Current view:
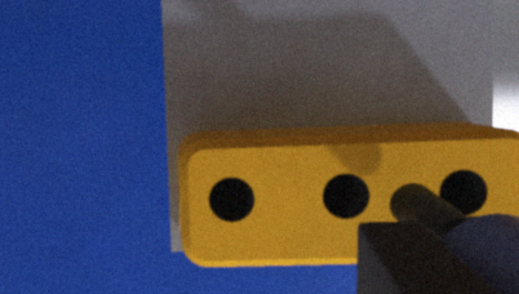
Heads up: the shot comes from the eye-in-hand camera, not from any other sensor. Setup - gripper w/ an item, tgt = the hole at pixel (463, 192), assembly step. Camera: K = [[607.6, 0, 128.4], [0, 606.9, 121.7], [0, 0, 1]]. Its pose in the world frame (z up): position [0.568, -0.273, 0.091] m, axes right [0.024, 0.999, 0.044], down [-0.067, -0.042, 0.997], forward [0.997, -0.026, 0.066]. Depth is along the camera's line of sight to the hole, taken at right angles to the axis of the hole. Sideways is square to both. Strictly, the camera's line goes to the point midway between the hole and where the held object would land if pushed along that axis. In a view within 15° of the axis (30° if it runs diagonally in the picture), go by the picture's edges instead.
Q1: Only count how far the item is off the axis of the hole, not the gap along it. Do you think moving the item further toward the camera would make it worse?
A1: Yes

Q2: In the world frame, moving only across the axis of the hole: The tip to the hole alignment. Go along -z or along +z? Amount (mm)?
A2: 0.4 mm -z

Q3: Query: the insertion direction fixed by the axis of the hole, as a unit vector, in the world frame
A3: [1.00, 0.04, 0.00]

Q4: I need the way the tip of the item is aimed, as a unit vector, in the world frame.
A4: [0.99, 0.06, -0.12]

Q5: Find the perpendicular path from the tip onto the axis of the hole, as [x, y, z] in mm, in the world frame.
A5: [-0.6, 13.5, -0.4]

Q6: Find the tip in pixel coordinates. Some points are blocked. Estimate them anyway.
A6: x=411, y=203

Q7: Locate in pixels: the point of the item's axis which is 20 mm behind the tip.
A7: x=456, y=241

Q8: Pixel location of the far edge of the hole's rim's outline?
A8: x=485, y=202

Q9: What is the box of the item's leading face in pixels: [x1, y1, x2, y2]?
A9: [389, 183, 432, 222]

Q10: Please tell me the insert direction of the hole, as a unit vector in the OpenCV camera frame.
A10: [0.07, -0.07, 1.00]

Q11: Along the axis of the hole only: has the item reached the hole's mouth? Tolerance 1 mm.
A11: no

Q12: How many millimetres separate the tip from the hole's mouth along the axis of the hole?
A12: 7.2 mm

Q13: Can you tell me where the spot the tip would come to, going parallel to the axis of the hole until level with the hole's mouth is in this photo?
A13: x=397, y=196
